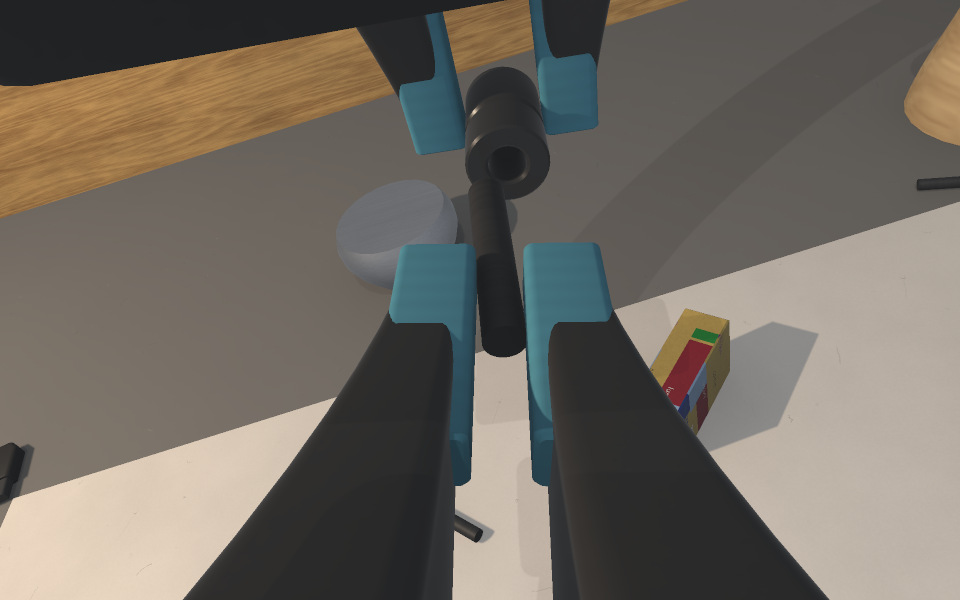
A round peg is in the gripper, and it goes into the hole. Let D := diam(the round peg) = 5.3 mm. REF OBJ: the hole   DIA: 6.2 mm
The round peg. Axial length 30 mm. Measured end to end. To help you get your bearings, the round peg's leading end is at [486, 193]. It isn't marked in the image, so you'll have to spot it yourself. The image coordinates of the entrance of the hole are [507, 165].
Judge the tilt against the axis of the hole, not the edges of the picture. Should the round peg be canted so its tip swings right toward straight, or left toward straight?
Right

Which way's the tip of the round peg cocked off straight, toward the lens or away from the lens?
Toward
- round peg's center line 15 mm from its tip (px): [494, 258]
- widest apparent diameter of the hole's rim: 39 px
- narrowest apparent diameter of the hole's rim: 34 px
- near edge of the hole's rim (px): [506, 147]
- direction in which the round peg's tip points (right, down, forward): [-0.07, -0.69, 0.72]
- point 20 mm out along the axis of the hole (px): [514, 242]
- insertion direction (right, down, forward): [-0.02, -0.67, 0.74]
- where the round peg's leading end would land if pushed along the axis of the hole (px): [484, 166]
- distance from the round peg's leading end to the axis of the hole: 3.6 mm
